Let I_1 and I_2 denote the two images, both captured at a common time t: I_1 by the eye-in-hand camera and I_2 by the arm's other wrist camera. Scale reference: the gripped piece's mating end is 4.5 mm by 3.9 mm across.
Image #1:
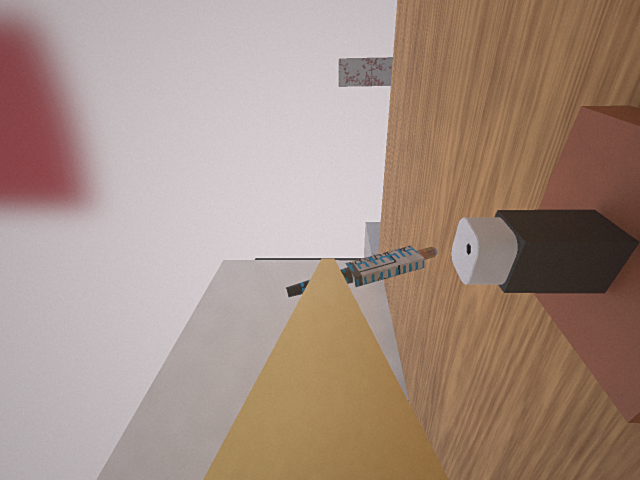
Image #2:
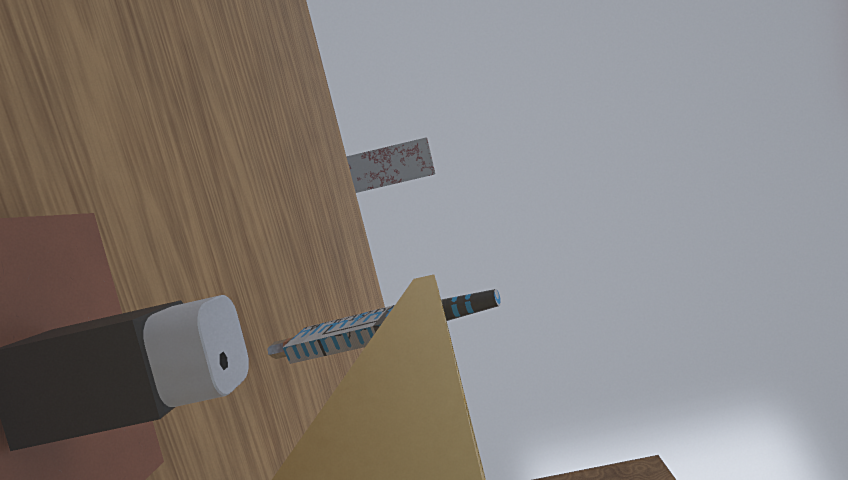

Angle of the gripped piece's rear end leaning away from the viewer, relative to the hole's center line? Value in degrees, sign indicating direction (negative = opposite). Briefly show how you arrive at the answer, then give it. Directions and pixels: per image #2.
If it were straight, the gripped piece would be seen about 69° from end-on
It's seen about 50° from end-on
Its rear end leans 69 - 50 = 19° toward the viewer, so its tip points away from the viewer
Answer: -19
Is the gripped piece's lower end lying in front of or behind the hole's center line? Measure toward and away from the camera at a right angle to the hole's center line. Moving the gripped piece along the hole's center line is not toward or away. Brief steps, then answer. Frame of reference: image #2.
Image #2: tip at [271, 351], hole at [223, 360]
Image #1: tip at [435, 251], hole at [468, 249]
Let g be the gap along the axis, d the offset away from image #2's camera, and s the offset downward in image #2
s ≈ 0.2 mm
In image #2 it looks 11.7 mm out along the axis: 0.9 g + 0.44 d = 11.7
In image #1 it looks 0.8 mm across the axis (down is positive): -0.76 d - 0.65 s = 0.8
Solving: g = 13.6 mm, d = -1.2 mm
Answer: in front
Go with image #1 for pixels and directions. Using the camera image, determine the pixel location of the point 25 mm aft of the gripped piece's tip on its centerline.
[379, 266]
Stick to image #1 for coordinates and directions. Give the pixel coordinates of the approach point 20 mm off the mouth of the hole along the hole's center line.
[419, 249]
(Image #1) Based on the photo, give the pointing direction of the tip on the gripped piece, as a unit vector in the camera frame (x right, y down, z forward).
[0.96, -0.24, 0.16]
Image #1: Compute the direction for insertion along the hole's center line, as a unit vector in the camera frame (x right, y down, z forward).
[1.00, 0.00, -0.04]
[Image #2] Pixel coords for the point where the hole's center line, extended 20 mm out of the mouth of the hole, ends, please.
[296, 345]
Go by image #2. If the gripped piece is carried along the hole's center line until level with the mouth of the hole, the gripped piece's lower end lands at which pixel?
[221, 362]
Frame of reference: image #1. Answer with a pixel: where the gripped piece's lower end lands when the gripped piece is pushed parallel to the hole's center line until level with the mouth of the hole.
[469, 251]
